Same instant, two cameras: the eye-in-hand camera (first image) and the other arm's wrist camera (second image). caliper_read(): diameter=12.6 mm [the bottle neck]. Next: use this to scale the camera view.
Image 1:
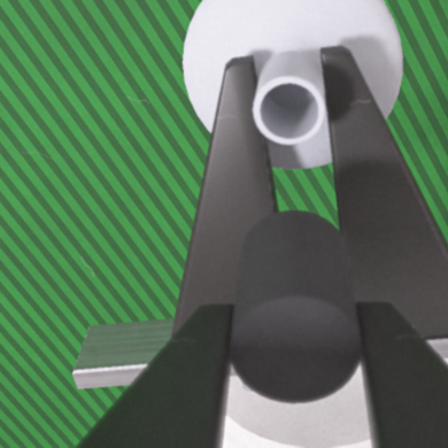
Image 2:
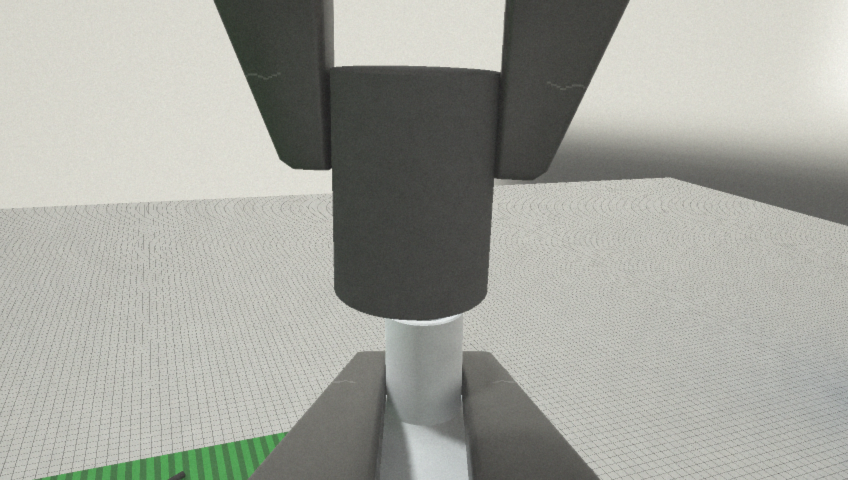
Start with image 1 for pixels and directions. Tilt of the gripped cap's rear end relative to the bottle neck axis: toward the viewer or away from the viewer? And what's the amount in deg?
0°

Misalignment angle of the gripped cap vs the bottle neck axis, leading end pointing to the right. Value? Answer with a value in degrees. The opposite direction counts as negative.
-2

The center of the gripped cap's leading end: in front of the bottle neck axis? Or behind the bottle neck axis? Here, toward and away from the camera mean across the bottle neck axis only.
behind

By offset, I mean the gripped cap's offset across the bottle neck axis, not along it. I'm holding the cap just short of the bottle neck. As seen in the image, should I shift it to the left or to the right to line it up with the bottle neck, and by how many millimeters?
To the left, 2.1 mm
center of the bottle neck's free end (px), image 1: (289, 111)
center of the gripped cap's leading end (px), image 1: (294, 256)
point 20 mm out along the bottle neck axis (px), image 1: (286, 155)
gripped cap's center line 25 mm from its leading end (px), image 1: (295, 349)
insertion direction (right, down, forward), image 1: [0.02, -0.40, 0.91]
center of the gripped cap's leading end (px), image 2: (410, 288)
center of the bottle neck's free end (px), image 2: (424, 307)
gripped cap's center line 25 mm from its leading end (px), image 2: (415, 74)
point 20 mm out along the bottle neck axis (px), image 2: (424, 184)
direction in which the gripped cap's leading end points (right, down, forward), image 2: [-0.03, 0.95, 0.31]
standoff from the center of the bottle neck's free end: 12.0 mm
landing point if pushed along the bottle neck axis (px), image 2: (411, 377)
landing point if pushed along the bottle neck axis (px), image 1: (295, 223)

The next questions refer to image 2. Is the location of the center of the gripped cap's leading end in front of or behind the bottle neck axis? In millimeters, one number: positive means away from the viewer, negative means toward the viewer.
-22.0

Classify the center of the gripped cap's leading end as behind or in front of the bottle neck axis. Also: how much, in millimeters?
in front, 22.0 mm
